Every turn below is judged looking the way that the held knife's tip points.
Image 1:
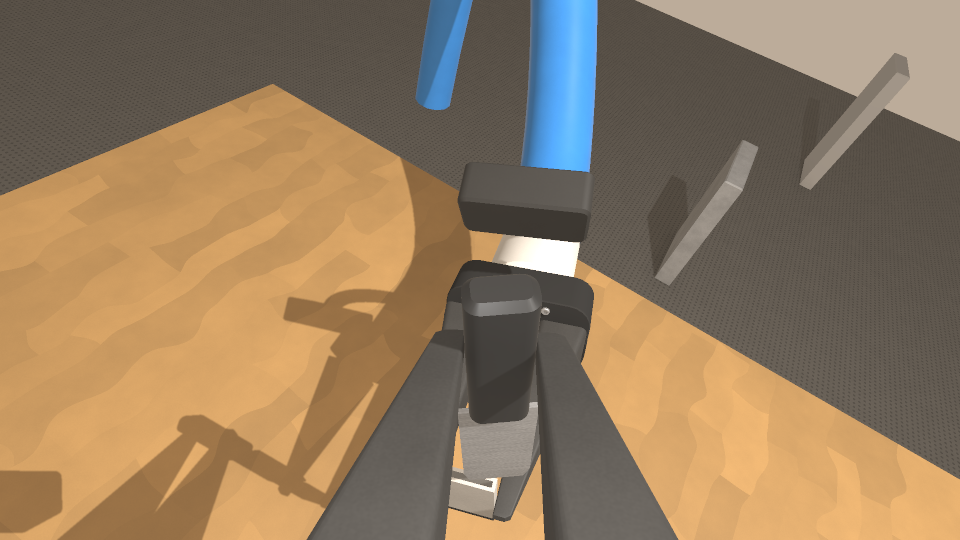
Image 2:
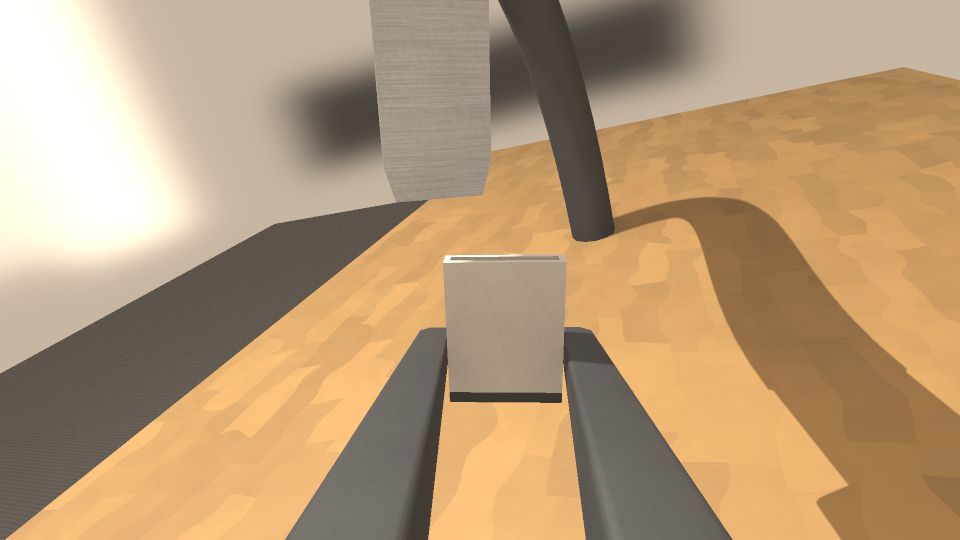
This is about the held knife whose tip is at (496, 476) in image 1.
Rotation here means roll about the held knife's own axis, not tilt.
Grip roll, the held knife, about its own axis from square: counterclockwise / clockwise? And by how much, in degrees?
counterclockwise, 8°

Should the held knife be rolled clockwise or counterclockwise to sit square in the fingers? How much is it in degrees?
clockwise, 8°

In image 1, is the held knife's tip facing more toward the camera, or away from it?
away
